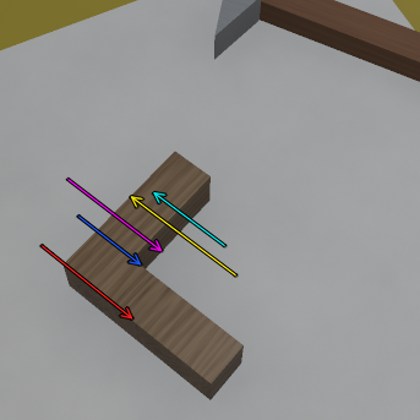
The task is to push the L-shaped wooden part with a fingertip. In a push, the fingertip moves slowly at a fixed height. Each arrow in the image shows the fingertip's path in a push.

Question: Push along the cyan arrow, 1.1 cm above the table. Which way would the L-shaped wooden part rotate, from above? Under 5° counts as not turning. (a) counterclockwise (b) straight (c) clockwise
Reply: a
